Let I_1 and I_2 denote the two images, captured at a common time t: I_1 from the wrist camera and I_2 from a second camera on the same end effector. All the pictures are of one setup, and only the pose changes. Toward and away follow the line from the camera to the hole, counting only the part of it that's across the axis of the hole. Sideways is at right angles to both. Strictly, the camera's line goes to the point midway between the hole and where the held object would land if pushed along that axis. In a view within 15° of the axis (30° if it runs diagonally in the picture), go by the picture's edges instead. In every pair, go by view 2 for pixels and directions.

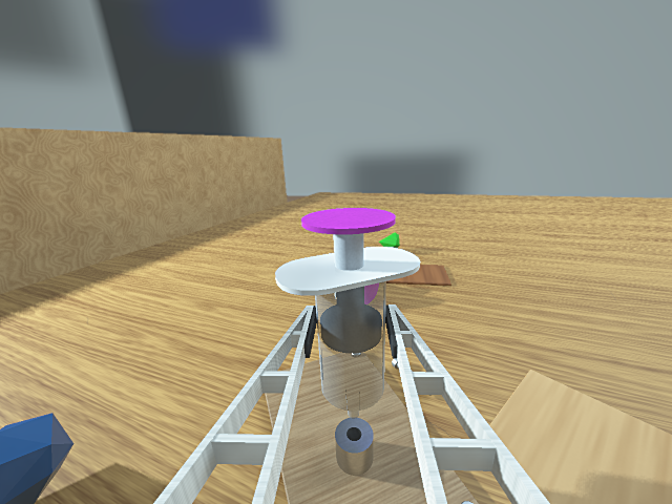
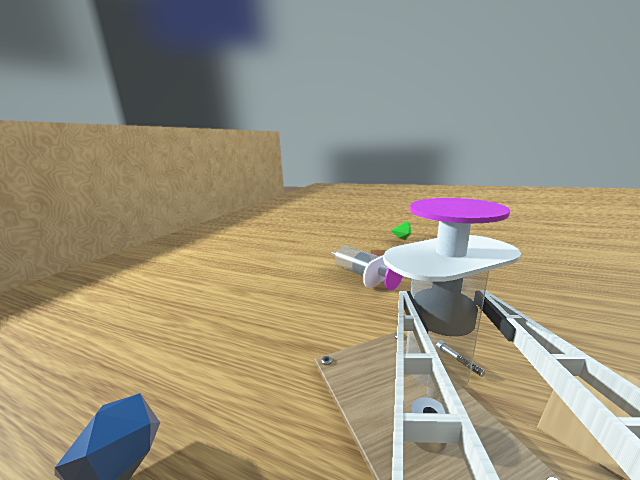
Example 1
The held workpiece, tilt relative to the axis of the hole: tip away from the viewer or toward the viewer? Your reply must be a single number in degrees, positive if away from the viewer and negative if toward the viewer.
0.0

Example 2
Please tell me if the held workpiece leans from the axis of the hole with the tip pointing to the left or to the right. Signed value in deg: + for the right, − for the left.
0.0

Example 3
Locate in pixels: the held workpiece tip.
(432, 394)

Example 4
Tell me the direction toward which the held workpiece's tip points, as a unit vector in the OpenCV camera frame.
[0.04, 0.94, 0.33]

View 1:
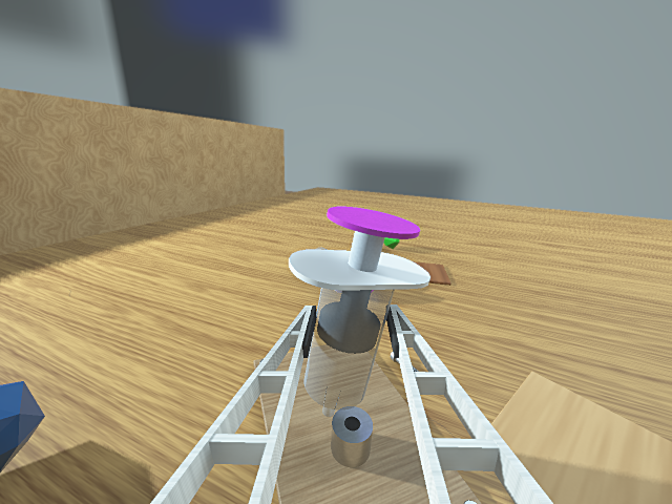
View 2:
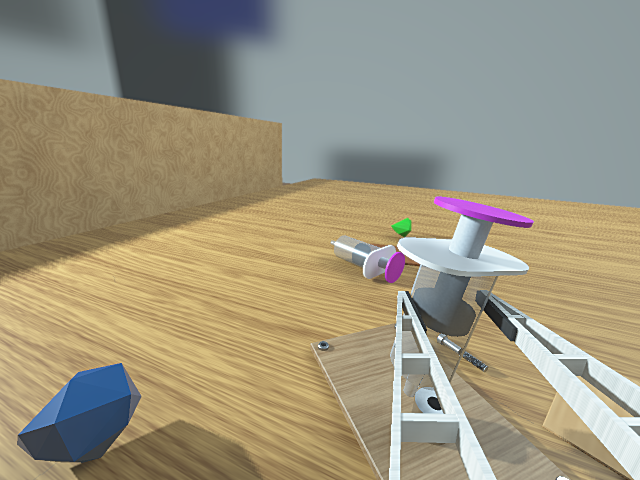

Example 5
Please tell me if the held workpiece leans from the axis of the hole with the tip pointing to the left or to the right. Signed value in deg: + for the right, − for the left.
-7.4

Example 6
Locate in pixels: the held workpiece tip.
(408, 392)

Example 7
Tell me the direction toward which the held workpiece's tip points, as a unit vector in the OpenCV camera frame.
[-0.18, 0.93, 0.33]
